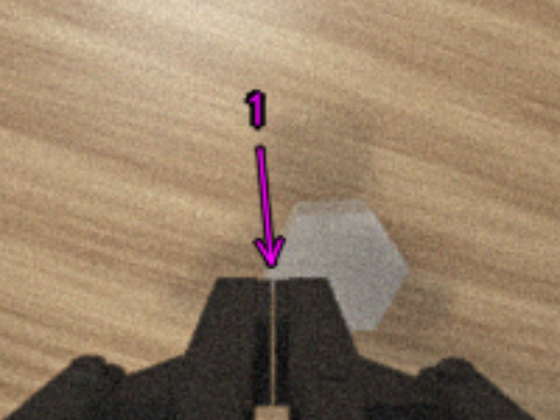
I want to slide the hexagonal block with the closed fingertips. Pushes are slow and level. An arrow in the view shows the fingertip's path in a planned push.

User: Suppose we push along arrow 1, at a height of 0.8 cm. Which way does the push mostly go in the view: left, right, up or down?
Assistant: down

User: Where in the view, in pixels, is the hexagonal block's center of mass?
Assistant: [334, 265]

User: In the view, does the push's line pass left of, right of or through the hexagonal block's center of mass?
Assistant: Left of it

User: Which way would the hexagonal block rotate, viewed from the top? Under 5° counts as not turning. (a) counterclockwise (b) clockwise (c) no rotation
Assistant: a
